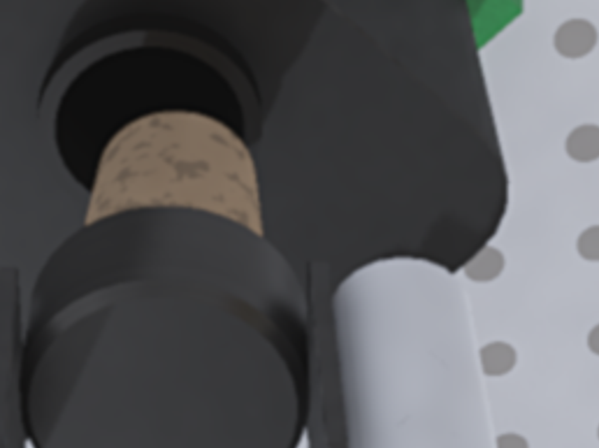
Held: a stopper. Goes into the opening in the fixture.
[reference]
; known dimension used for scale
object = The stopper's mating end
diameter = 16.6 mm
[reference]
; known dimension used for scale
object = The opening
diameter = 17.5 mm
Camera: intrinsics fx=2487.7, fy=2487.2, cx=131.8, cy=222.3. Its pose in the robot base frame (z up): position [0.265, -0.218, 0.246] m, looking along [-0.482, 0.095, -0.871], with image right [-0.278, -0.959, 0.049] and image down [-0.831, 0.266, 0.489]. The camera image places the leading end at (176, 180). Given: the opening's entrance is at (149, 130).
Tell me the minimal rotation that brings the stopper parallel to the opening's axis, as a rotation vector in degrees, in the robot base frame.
[2, -2, 0]

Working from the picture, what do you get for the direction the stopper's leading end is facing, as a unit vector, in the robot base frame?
[0.01, -0.10, -0.99]

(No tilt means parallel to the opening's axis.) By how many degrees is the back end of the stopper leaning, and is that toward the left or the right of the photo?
2°, toward the left.

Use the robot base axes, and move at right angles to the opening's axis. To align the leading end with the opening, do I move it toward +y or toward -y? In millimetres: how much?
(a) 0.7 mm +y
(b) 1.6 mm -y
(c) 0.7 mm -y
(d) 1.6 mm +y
d

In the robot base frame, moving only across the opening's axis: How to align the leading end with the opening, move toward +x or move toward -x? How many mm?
+x, 3.3 mm

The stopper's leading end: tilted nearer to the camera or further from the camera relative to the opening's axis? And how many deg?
Further, 1°

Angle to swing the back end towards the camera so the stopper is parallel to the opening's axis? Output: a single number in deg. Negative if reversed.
-1

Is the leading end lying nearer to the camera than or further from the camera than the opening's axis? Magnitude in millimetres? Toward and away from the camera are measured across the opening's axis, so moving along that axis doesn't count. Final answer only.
Further, 2.7 mm
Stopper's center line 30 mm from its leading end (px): (165, 370)
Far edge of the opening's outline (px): (150, 210)
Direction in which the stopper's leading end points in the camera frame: [0.05, -0.52, 0.85]
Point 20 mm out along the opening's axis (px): (149, 249)
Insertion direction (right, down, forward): [0.00, -0.54, 0.84]
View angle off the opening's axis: 30°
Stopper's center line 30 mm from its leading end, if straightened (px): (180, 375)
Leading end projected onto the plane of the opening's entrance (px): (176, 155)
